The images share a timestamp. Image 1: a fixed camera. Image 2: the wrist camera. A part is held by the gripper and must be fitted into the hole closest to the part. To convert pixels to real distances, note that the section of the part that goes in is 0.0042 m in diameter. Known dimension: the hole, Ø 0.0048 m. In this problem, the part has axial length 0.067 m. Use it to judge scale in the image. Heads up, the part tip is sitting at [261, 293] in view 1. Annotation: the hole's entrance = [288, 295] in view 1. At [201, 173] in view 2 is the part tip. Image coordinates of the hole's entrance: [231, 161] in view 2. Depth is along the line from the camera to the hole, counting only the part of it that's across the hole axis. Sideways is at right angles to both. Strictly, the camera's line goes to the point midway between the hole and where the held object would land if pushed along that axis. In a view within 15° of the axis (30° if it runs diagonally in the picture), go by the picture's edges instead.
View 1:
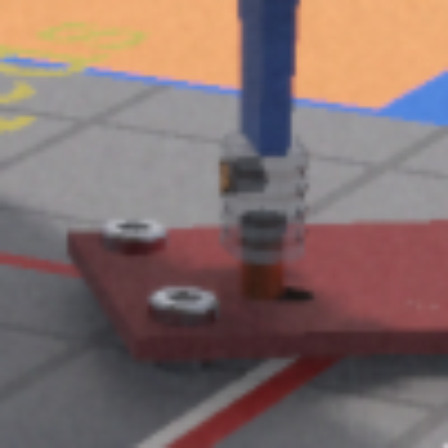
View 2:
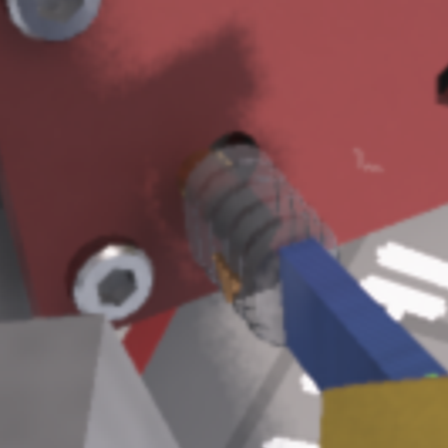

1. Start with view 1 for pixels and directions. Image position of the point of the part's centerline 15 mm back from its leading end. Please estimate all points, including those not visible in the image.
[264, 142]
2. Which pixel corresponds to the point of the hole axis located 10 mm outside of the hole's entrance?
[294, 194]
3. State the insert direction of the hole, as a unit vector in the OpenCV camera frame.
[0.03, 0.95, 0.30]
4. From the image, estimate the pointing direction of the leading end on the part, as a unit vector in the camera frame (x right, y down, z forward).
[0.05, 0.95, 0.32]
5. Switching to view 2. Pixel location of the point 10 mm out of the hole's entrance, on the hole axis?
[299, 234]
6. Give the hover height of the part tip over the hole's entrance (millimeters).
0
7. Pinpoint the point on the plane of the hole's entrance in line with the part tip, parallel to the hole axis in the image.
[200, 171]
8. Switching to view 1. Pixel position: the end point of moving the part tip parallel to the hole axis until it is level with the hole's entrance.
[261, 295]
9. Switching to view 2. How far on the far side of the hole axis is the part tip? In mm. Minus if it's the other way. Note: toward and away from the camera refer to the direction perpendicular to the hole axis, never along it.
-1
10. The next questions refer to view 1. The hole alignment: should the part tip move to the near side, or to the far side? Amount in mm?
1 mm to the far side
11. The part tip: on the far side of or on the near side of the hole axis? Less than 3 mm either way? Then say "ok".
ok
